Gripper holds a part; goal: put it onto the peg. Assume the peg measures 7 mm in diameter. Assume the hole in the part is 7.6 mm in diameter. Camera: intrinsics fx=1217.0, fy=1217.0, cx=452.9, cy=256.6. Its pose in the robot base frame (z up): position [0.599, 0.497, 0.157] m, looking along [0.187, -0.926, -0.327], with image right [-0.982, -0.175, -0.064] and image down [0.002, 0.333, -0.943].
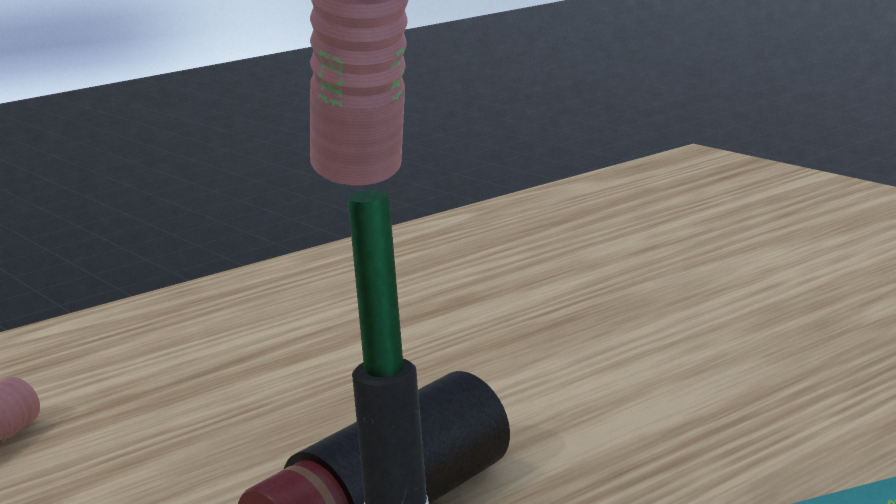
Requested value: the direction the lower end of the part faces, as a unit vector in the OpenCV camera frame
[-0.07, 0.79, 0.61]
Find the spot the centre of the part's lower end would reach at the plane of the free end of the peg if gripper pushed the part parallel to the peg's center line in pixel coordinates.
(359,195)
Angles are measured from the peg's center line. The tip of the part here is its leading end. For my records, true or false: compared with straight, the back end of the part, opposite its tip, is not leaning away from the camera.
True
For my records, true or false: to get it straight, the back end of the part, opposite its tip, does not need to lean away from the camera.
False
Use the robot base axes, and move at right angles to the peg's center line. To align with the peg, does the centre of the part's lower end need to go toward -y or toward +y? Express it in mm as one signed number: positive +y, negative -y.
0.5
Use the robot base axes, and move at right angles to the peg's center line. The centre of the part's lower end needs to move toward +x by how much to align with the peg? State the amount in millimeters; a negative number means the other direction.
-1.7
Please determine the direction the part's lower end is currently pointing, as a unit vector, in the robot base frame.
[0.18, -0.29, -0.94]
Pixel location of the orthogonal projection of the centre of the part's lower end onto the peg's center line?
(365,161)
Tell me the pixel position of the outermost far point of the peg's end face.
(367,190)
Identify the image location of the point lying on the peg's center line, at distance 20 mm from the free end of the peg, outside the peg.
(357,78)
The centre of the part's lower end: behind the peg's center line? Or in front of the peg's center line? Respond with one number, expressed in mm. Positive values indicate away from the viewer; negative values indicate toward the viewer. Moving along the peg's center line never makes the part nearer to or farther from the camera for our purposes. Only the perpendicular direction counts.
0.9
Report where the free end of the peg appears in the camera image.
(368,196)
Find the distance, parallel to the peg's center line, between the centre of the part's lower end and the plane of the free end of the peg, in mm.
6.1 mm
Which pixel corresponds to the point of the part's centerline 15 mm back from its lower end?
(357,82)
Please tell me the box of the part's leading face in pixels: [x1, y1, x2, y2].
[310, 136, 401, 186]
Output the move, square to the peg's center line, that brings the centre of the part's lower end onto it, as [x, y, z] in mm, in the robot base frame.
[-1.7, 0.5, 0.0]
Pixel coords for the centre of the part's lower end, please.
(355,160)
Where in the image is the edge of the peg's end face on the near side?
(368,202)
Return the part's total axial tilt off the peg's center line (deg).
20
